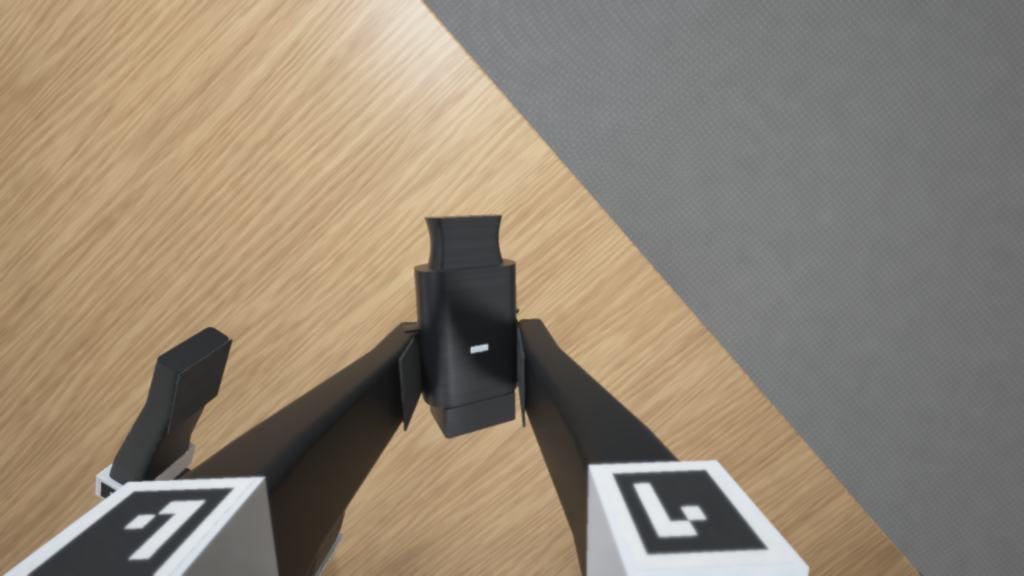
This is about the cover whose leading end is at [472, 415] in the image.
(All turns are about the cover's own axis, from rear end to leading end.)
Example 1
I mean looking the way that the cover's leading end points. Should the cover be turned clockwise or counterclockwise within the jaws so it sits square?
clockwise
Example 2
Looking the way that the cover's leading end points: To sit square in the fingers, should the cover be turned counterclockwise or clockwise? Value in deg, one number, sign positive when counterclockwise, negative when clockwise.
-25
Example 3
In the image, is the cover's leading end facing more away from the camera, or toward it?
away
